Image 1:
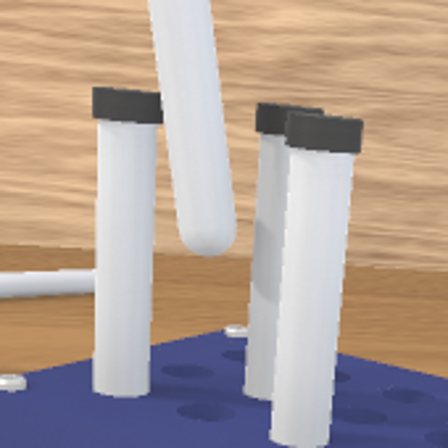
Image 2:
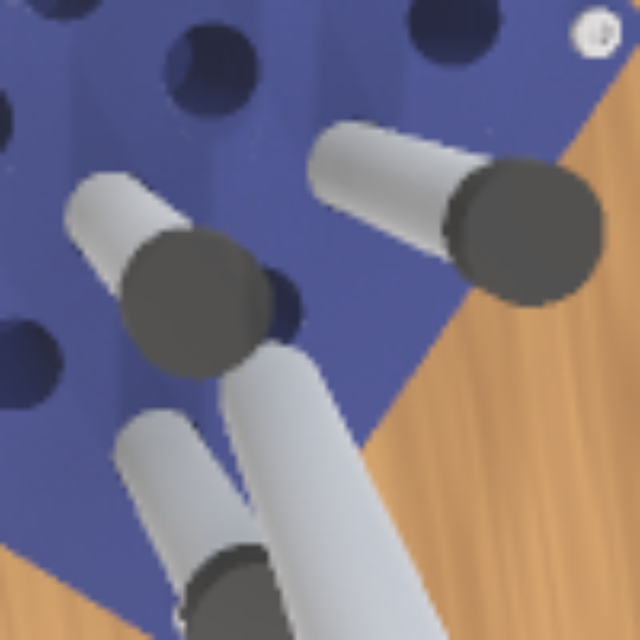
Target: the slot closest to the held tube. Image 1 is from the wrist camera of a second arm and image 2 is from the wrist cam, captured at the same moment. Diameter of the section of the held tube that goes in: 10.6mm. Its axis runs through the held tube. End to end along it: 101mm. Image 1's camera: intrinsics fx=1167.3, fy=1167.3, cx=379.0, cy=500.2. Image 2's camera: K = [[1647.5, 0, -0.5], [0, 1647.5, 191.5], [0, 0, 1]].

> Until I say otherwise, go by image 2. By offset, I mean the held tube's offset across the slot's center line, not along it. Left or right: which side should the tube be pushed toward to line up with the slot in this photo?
right

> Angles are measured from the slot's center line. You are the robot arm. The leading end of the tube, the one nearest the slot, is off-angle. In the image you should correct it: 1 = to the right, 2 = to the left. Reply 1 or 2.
2

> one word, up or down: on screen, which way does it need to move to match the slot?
up

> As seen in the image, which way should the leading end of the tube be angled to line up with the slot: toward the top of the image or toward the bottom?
bottom
